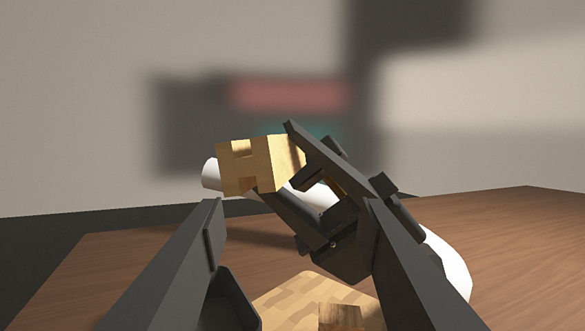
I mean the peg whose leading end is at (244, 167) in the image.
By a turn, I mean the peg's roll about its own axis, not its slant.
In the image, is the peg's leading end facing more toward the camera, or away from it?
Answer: toward

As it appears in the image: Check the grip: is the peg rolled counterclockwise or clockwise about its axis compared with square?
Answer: clockwise

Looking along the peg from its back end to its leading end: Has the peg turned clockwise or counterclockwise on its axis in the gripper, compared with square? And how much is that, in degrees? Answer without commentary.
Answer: counterclockwise, 31 degrees
